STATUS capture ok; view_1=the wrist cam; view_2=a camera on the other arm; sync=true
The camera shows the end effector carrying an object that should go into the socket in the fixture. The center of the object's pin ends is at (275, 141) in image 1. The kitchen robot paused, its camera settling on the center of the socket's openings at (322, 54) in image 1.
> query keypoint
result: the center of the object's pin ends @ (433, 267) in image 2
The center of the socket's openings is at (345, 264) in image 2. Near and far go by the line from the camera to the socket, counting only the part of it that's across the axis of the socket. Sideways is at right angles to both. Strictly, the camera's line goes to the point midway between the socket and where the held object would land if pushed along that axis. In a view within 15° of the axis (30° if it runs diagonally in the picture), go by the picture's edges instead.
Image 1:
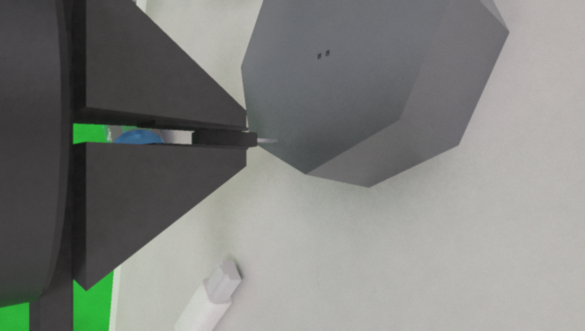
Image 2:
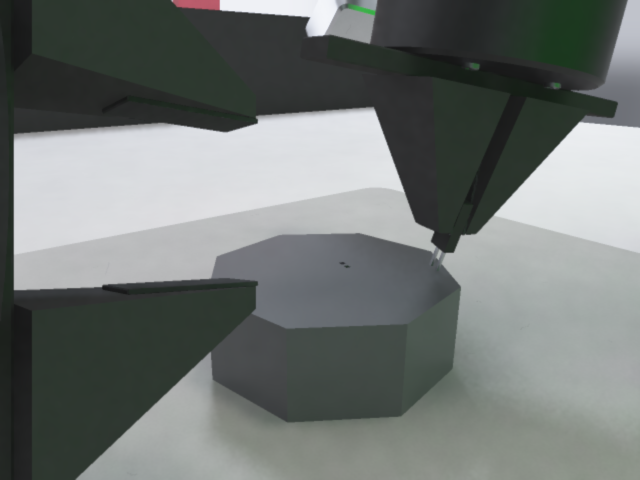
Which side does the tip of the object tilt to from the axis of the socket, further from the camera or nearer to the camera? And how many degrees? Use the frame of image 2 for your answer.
Further, 4°

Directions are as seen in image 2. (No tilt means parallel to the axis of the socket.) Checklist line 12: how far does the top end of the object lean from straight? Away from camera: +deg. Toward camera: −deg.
-4°

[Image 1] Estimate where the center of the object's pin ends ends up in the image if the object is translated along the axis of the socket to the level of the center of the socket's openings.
(276, 141)

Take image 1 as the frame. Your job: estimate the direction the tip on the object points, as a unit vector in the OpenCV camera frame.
[0.87, 0.00, 0.49]

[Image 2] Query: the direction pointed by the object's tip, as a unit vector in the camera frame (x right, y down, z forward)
[-0.25, 0.87, 0.42]

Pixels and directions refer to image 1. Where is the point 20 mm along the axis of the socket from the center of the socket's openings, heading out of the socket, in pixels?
(272, 29)

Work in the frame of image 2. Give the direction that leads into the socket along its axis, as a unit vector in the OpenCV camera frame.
[-0.01, 0.95, 0.32]

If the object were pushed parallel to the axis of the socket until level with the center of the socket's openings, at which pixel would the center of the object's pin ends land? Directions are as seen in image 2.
(433, 269)

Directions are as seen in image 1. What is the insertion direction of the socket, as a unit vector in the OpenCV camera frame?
[0.74, 0.17, 0.65]

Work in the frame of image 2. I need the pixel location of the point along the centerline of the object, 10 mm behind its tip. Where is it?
(443, 243)

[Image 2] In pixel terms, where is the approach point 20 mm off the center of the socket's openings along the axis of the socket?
(346, 211)

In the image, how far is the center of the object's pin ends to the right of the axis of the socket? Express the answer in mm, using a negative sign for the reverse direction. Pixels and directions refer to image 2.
31.6

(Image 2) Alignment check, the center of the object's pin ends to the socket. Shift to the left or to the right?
Left

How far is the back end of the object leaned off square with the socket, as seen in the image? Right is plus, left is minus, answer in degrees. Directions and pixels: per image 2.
15°

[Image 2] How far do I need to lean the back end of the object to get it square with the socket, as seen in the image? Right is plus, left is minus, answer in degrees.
-15°

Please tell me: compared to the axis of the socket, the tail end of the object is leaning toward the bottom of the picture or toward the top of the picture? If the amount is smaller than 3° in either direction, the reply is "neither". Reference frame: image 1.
Down

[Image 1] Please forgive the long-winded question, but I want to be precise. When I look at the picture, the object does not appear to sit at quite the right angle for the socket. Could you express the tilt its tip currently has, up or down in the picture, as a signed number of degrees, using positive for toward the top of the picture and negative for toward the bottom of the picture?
+13°
